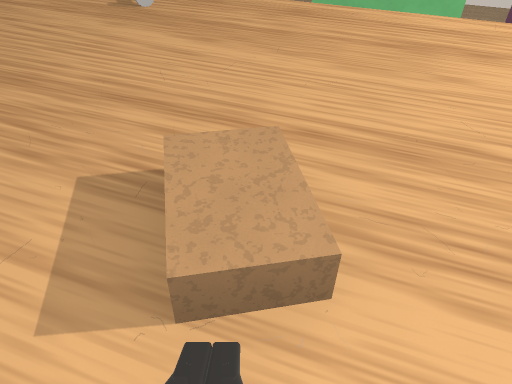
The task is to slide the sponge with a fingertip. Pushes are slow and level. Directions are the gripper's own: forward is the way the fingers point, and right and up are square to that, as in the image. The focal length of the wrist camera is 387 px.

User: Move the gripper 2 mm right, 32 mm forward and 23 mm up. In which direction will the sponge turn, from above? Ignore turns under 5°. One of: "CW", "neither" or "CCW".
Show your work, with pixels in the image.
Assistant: The push goes from (212, 370) to (226, 264).
In the image, it goes mostly up.
The center of mass is at (236, 206). Projected to the push's height, it's at (236, 200).
The push's line passes through the center of mass.
Pushing up, through the center of mass, slides it with almost no turn.
Answer: neither

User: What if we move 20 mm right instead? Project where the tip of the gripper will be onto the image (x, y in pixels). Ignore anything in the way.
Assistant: (280, 370)

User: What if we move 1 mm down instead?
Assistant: (212, 372)

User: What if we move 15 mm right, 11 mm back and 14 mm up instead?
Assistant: (266, 337)

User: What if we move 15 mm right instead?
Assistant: (265, 370)

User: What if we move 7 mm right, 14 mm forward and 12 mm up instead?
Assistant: (239, 311)
